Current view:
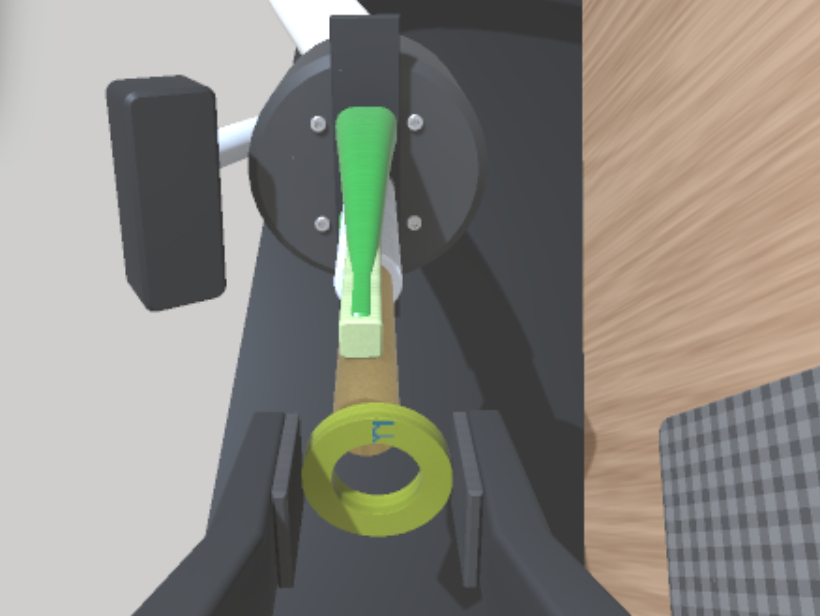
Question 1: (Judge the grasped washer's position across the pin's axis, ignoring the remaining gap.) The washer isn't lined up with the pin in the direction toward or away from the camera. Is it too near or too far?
Too far
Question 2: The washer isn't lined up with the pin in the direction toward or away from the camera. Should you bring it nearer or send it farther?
Nearer
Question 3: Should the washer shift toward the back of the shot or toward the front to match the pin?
Toward the front
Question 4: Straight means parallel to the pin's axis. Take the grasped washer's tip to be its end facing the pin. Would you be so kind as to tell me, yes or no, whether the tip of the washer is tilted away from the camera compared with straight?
No
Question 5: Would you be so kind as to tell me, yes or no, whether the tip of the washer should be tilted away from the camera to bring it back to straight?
Yes
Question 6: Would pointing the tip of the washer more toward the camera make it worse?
Yes
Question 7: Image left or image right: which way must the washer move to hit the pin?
Image left
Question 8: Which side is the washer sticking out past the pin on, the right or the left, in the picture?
right
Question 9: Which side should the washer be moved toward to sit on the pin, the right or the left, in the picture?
left
